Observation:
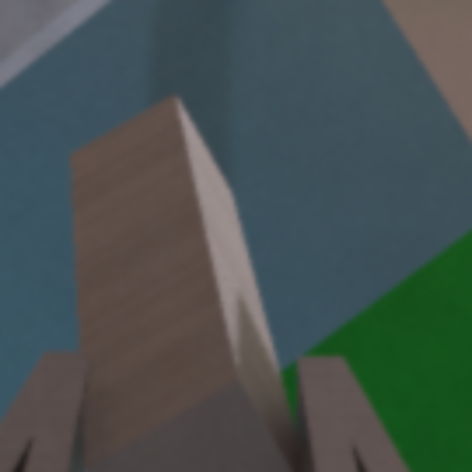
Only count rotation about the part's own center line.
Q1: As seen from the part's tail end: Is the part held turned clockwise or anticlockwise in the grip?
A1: Anticlockwise
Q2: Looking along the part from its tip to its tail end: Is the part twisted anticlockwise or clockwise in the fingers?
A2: Clockwise
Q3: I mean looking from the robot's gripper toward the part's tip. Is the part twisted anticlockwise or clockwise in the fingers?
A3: Anticlockwise
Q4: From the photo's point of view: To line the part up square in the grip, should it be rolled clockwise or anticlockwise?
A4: Clockwise
